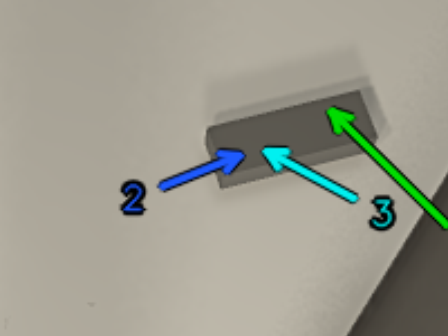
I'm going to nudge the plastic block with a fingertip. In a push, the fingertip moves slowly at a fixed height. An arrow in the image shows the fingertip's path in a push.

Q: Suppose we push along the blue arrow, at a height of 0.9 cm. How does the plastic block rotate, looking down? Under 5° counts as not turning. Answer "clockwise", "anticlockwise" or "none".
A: none

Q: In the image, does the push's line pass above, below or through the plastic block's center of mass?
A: Through it

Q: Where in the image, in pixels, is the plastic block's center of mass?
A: (290, 139)

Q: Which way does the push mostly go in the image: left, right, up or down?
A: right

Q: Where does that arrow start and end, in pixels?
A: From (162, 186) to (239, 155)
